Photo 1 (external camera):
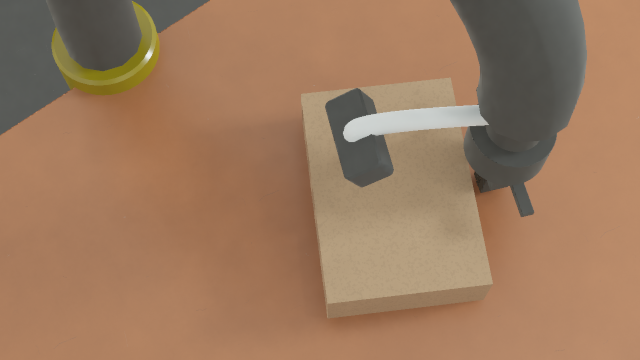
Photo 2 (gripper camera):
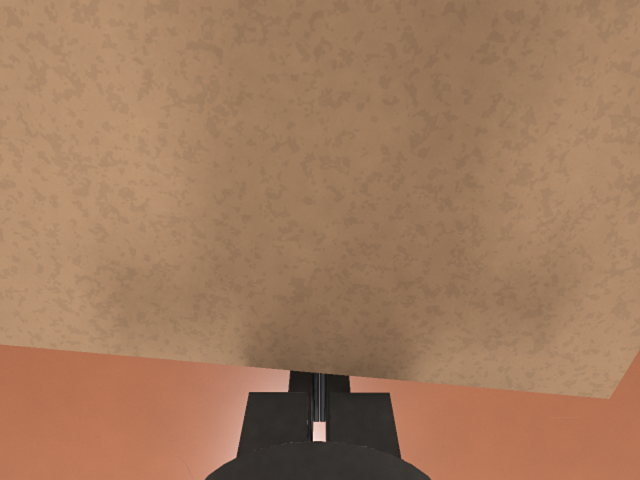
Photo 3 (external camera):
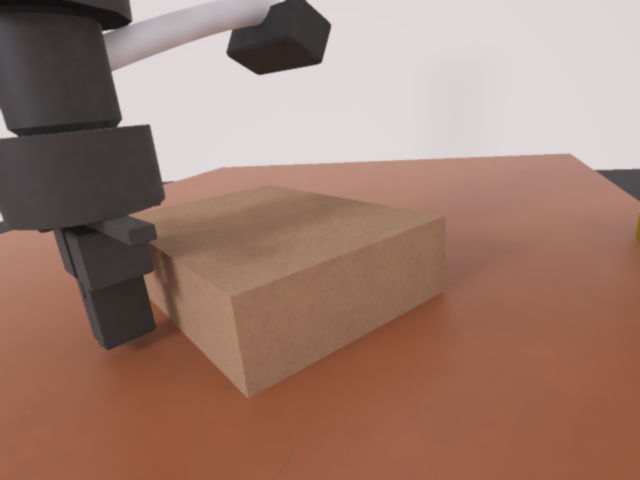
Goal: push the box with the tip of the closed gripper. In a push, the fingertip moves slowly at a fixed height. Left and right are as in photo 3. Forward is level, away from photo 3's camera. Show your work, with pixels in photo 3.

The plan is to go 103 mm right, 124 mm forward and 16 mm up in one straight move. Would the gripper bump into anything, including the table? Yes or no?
Path of the gripper's tip: [126, 335] to [329, 218]
Height above the table: 5 mm to 21 mm
After 9 mm, a finger hits the box at [170, 256].
Answer: Yes
